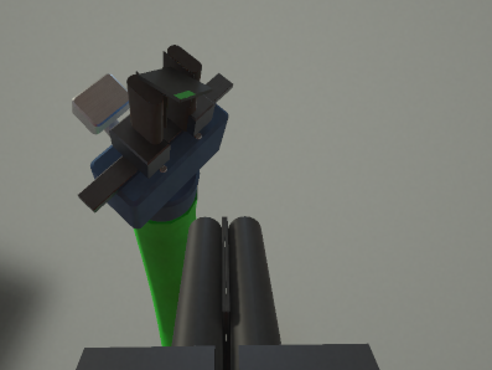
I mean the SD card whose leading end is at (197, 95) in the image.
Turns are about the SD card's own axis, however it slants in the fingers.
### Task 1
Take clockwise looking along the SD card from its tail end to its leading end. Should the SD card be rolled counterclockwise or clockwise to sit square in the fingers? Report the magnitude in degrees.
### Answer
25 degrees clockwise

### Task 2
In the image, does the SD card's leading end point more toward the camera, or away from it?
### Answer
toward

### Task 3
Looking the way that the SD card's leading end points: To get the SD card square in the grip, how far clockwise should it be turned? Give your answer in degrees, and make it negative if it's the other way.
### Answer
+25
